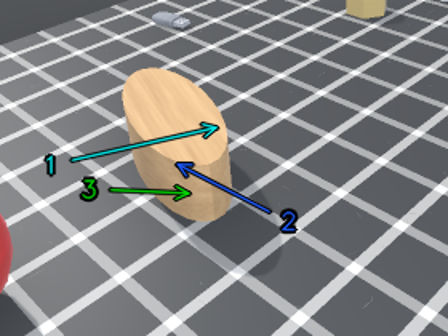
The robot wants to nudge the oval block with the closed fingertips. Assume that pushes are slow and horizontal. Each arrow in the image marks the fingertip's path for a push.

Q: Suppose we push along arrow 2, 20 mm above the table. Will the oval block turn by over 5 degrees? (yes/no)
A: yes
